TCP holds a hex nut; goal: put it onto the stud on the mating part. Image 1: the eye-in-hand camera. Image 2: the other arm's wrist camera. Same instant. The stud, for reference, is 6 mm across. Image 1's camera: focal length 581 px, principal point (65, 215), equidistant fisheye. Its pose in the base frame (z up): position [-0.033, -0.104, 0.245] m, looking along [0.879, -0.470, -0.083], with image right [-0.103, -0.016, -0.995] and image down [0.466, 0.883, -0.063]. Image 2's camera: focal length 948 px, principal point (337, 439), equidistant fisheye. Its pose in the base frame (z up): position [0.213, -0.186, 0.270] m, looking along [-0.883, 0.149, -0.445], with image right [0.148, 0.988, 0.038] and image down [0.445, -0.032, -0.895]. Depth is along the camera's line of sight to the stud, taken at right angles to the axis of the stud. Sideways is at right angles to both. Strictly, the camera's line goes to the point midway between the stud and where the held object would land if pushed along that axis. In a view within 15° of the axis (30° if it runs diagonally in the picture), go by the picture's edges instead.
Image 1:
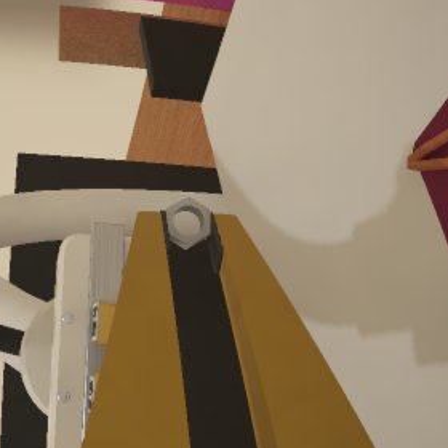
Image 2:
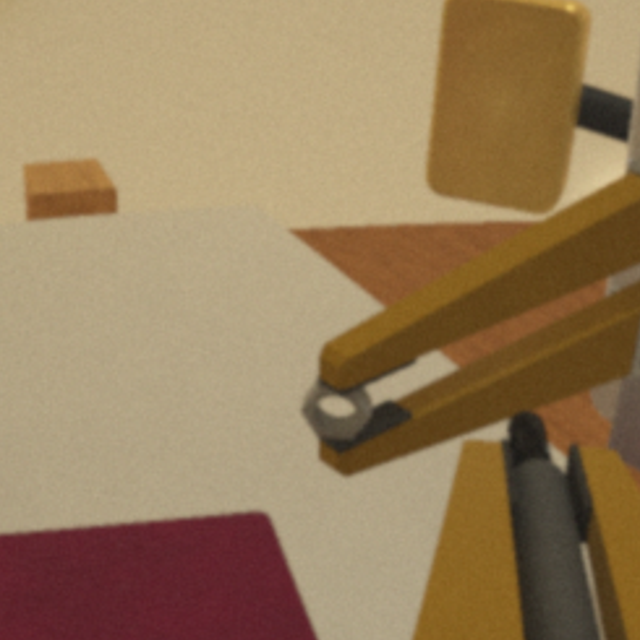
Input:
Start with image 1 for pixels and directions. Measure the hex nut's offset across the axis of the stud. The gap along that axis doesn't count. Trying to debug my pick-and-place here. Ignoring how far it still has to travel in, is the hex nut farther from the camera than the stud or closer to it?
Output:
Farther
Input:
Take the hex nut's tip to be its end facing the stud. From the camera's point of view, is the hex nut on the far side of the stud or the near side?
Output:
The far side
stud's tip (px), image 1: (173, 357)
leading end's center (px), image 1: (185, 225)
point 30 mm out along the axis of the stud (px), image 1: (213, 355)
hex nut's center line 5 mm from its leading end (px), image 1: (188, 220)
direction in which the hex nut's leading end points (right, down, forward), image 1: [0.05, 0.23, 0.97]
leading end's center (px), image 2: (335, 415)
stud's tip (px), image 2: (525, 427)
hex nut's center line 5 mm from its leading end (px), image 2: (338, 398)
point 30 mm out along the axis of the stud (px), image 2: (511, 350)
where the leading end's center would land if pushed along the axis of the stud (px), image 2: (333, 423)
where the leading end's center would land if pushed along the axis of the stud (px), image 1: (182, 228)
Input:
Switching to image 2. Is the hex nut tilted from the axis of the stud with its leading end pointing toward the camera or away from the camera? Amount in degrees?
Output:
away, 6°
